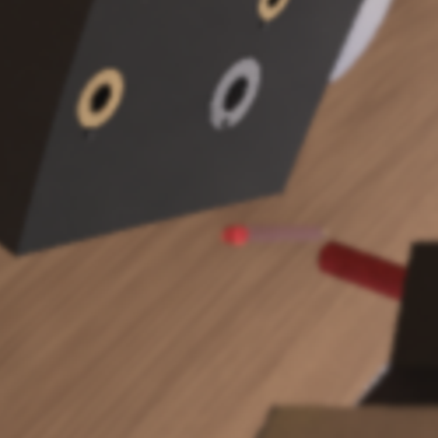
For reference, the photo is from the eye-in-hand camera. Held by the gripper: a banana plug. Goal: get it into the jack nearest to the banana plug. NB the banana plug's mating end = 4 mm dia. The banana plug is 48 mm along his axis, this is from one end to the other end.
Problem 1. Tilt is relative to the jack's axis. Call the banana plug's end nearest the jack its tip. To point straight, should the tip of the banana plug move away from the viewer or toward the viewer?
toward

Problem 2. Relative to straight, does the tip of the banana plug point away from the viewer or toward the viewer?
away

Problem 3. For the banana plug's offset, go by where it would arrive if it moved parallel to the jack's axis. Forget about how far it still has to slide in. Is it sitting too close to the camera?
Yes

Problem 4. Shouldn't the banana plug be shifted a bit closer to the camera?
No

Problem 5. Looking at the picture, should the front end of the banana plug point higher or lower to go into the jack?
higher

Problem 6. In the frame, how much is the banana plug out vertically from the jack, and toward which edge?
2.8 mm, toward the bottom edge

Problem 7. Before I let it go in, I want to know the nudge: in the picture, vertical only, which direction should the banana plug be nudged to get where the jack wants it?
Up
